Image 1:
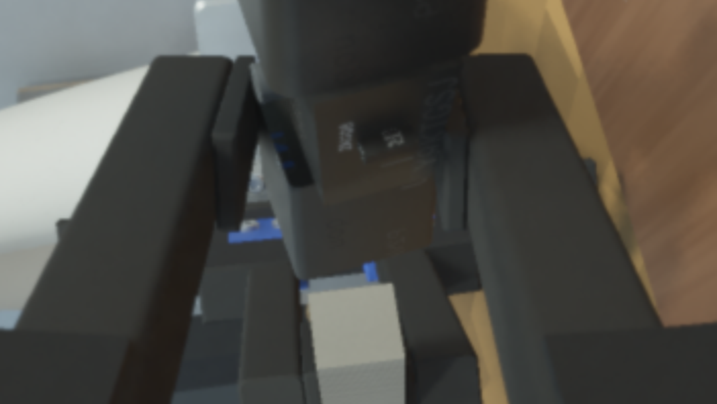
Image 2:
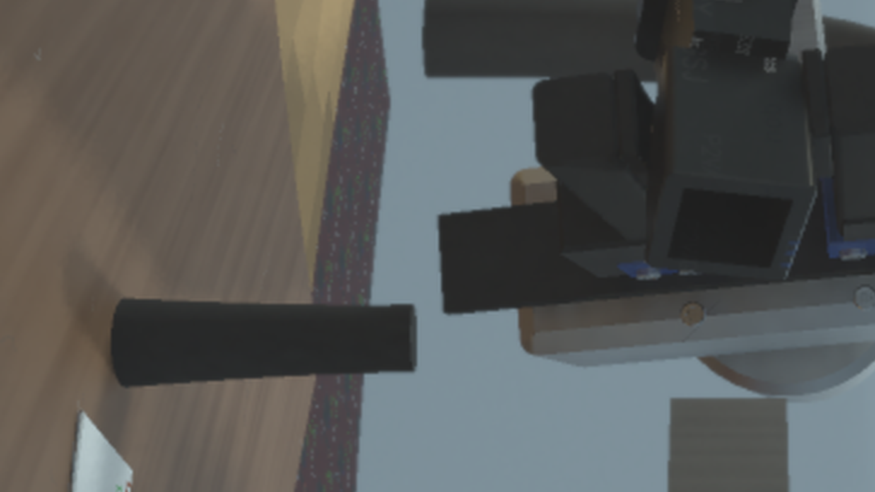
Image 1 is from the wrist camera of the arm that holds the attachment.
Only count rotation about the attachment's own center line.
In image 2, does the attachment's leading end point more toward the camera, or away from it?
Toward
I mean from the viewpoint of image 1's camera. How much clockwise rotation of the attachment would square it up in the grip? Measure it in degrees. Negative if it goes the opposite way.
+17.9
